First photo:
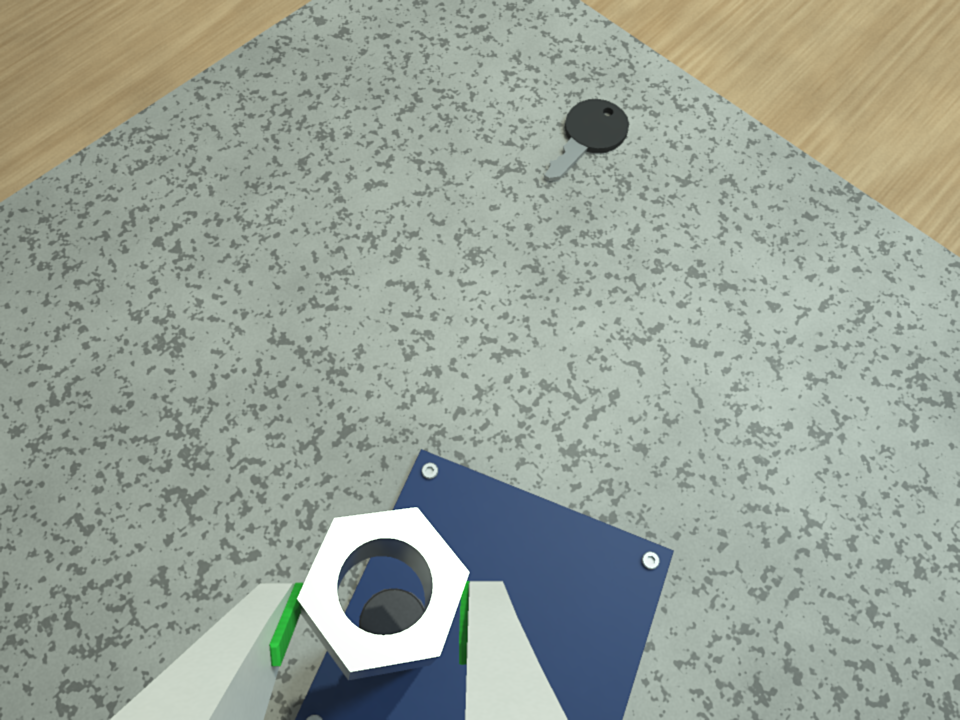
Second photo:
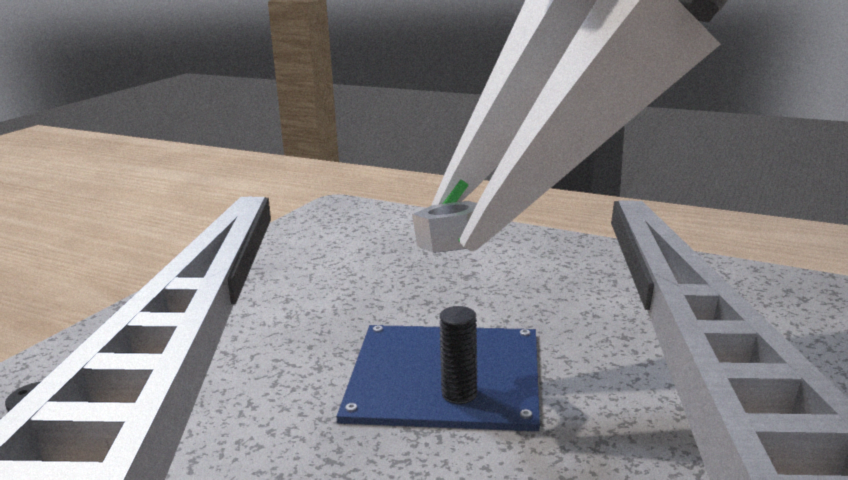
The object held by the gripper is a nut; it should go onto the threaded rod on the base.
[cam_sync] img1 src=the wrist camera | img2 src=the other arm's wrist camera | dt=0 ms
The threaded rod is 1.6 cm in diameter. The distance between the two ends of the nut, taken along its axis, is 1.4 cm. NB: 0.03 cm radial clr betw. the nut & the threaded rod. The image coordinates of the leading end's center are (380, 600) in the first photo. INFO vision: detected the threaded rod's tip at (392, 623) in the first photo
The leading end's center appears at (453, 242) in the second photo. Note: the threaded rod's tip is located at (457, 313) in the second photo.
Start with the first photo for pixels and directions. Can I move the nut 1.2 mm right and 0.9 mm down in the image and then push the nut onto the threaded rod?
No. That move goes the wrong way. Tilt the nut's back end 10° left and 4° down in the image, pivoting on its leading end. Shift the nut 1.2 mm left and 0.9 mm down in the image. Then push it straight on.
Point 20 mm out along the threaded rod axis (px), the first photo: (381, 613)
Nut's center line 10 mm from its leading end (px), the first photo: (384, 589)
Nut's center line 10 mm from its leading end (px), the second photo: (450, 218)
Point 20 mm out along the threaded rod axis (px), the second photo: (457, 270)
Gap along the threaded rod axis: 31.9 mm
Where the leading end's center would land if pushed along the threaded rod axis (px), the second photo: (454, 313)
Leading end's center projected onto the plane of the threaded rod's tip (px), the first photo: (397, 619)
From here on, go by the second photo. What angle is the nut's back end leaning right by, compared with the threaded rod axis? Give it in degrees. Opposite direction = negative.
-7
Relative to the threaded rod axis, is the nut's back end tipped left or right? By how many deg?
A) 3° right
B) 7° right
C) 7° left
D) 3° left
C
